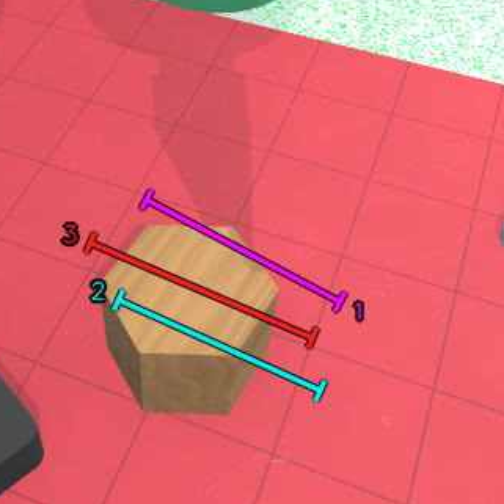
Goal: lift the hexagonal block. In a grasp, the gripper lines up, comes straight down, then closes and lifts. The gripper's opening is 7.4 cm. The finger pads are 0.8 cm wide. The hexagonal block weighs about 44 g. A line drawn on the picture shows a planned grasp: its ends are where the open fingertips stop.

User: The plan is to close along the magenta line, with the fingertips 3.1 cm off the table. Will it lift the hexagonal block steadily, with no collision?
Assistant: No
